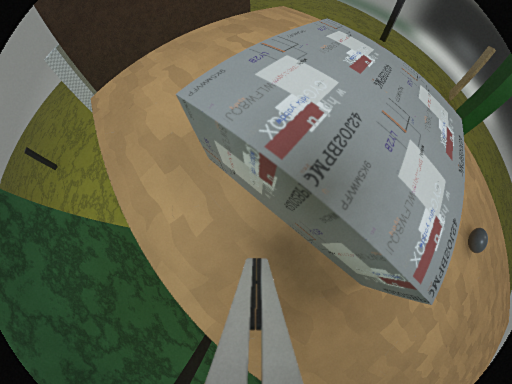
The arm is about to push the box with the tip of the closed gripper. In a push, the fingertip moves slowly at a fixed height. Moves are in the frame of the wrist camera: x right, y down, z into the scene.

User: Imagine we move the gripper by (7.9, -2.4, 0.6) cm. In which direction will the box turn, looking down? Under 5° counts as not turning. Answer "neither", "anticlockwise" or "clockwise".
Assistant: anticlockwise

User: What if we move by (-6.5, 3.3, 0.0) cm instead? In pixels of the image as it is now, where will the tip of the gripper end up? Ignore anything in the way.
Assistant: (153, 299)

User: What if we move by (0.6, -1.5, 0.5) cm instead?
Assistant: (267, 231)

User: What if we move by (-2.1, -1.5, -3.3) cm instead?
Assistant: (194, 254)

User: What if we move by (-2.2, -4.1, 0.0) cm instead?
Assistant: (213, 180)

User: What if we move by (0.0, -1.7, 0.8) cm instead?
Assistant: (256, 225)

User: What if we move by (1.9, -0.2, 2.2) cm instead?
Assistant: (286, 244)
